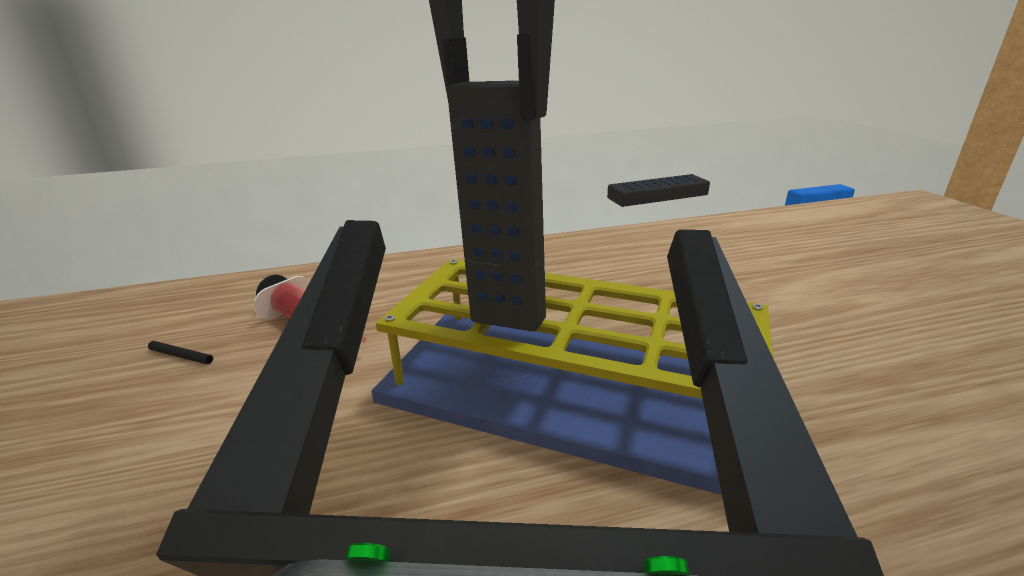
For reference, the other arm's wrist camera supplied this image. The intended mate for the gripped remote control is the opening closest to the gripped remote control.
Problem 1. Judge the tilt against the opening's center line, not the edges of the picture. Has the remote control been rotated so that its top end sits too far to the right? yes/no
no
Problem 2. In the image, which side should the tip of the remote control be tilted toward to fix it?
Left
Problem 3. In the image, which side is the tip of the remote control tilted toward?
Right
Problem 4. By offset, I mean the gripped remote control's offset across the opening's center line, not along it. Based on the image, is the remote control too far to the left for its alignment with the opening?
Yes
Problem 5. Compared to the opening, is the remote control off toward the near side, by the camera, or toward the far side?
Toward the far side, 6.0 mm.
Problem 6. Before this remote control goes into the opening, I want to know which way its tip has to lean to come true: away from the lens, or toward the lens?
Away from the lens
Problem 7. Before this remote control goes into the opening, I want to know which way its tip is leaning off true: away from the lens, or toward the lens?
Toward the lens
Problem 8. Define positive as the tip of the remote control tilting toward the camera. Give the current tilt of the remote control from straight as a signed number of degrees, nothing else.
1.5
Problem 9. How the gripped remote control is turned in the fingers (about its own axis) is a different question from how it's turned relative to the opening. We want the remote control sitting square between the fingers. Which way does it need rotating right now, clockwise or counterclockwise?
It needs rotating clockwise, by 23.9°.
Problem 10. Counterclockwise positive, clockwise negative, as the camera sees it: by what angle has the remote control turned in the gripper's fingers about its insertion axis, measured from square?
23.9°
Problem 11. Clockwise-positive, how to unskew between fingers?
+23.9°
